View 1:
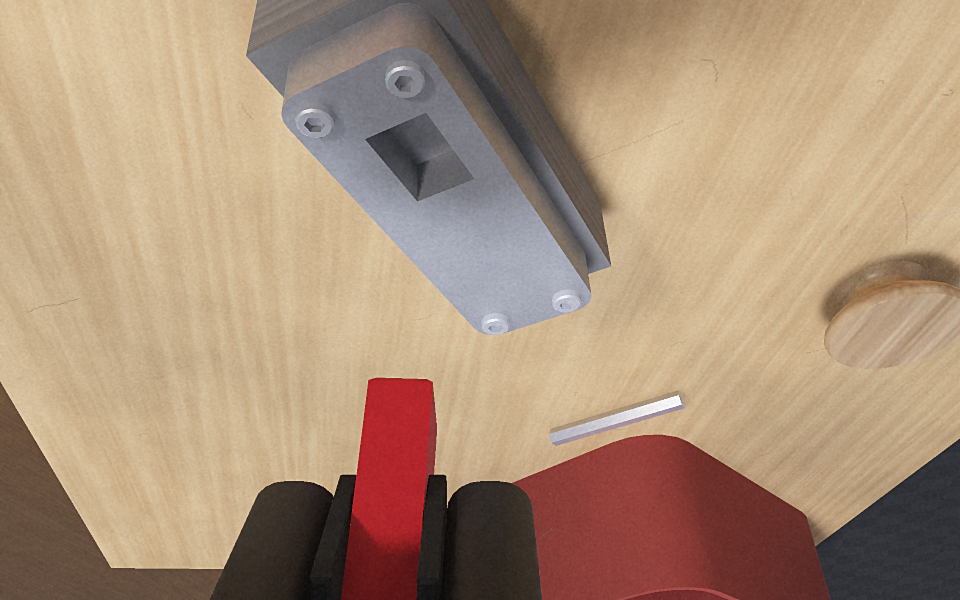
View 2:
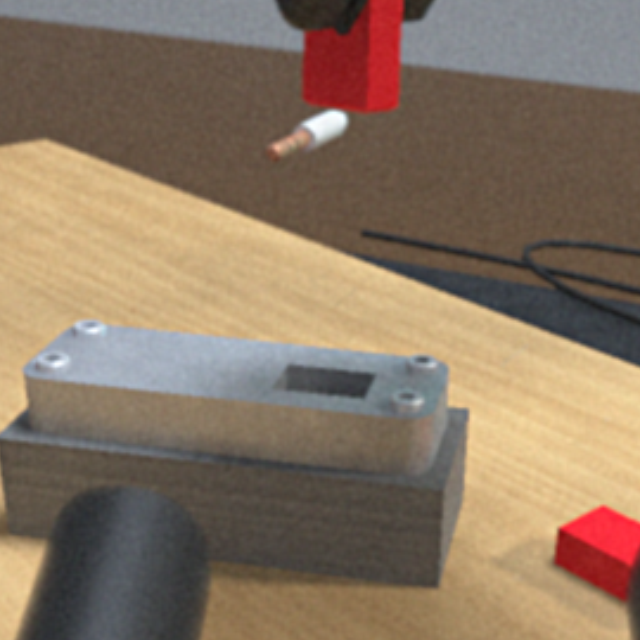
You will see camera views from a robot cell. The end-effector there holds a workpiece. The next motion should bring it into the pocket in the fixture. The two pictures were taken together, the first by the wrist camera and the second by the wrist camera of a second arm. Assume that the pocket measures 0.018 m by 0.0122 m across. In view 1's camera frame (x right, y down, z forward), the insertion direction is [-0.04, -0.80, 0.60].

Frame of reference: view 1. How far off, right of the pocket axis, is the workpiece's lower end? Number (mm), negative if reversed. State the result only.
-2
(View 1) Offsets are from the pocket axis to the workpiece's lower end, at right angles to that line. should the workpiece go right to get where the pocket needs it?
yes
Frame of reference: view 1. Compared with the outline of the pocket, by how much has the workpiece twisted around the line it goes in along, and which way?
Clockwise, 27.0°.
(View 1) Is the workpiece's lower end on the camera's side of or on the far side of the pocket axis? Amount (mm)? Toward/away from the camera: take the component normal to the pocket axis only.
Camera's side, 4 mm
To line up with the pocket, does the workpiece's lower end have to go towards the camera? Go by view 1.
No
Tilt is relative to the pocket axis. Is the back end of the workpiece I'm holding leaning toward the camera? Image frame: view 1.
No.
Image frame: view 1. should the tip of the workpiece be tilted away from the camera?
yes
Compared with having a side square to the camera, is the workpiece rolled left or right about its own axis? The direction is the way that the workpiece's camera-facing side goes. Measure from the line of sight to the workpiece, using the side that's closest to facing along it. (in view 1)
Left
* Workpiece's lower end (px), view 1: [405, 399]
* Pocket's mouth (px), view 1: [421, 159]
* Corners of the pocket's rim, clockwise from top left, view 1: [364, 139], [426, 112], [474, 178], [417, 201]
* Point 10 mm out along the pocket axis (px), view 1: [421, 200]
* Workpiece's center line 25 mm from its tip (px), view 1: [387, 584]
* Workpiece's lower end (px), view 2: [350, 107]
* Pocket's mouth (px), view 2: [325, 381]
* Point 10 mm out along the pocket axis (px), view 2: [325, 332]
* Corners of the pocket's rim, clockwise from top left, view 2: [287, 363], [377, 373], [364, 399], [271, 389]
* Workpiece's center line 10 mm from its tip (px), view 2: [351, 45]
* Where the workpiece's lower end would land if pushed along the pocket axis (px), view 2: [346, 383]
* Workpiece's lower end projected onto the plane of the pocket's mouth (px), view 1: [408, 144]
